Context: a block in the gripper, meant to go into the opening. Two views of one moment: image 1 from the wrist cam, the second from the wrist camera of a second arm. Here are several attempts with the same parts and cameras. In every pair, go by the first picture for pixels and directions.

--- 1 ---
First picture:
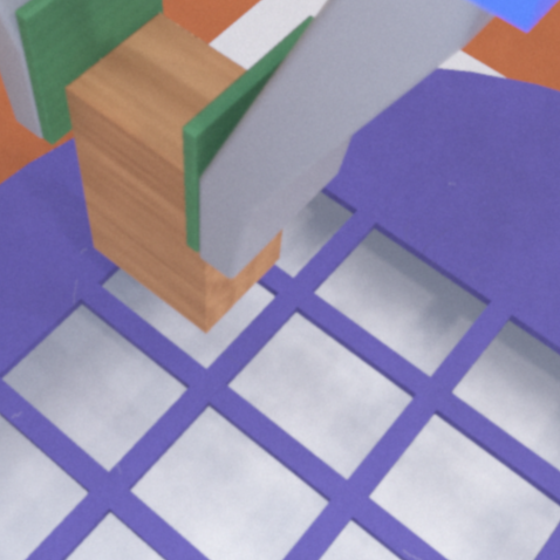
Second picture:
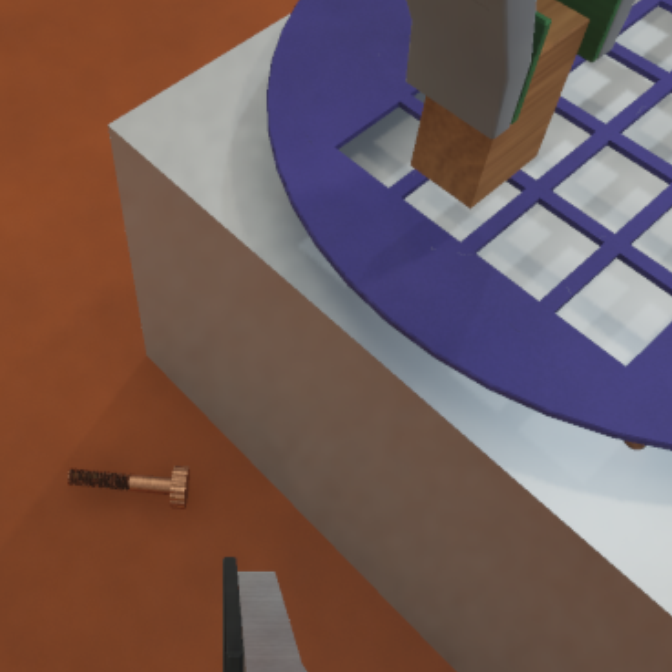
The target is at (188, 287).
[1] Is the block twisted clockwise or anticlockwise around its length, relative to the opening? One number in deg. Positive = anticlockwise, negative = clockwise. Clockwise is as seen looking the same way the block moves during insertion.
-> 0
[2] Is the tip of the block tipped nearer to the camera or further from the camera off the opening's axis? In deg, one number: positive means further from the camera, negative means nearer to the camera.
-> 0
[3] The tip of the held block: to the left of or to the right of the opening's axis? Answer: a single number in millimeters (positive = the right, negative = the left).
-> 0
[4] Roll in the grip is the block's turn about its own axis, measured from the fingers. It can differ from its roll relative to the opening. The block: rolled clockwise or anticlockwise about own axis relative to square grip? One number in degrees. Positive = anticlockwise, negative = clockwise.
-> 0
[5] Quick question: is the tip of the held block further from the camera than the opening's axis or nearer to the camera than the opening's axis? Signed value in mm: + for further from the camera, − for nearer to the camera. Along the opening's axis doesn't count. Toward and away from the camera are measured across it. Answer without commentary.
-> 0

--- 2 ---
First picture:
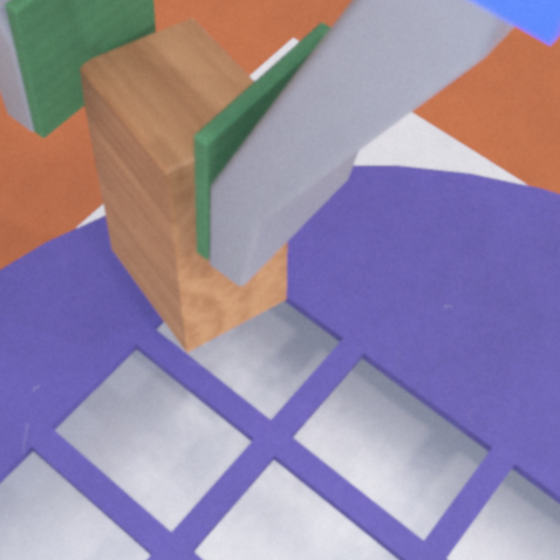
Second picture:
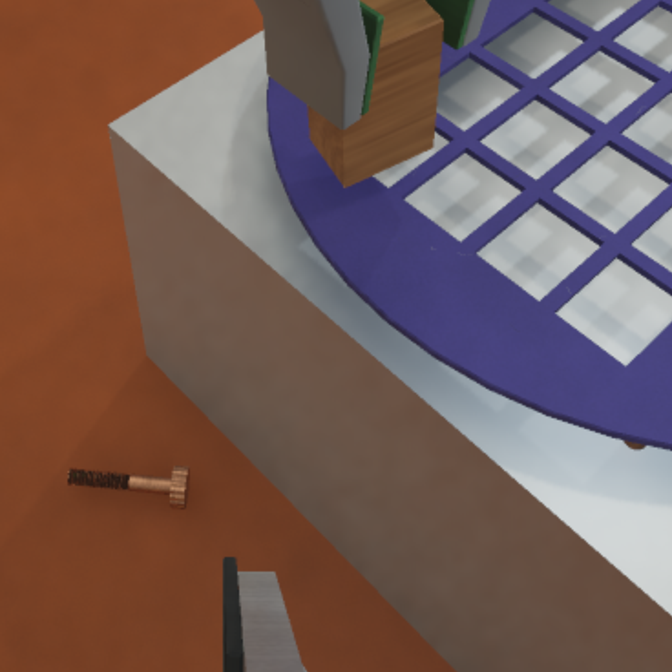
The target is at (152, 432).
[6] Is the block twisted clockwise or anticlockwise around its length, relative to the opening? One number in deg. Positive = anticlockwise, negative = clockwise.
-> -17
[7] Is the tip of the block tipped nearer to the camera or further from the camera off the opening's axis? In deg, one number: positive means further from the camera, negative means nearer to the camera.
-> -7
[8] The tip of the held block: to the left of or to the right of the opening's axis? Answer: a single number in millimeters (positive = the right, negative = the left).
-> 8
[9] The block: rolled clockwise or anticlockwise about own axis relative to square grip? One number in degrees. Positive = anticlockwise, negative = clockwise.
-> -18
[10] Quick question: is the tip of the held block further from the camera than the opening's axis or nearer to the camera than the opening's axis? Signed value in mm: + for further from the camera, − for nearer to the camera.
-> 22
